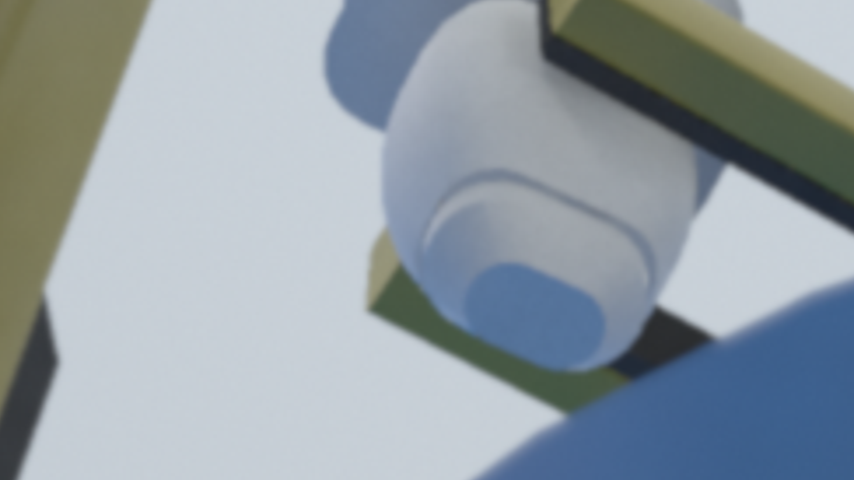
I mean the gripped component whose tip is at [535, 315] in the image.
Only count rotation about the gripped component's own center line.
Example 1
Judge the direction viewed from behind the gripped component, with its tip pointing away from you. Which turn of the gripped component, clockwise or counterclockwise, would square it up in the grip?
Counterclockwise
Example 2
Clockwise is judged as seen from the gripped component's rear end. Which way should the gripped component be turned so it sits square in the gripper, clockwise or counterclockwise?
Counterclockwise
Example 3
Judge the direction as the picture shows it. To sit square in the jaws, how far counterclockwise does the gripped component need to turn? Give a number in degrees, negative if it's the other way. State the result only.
-5
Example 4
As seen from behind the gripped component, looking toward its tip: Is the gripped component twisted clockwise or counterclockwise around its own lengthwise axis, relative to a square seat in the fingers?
Clockwise
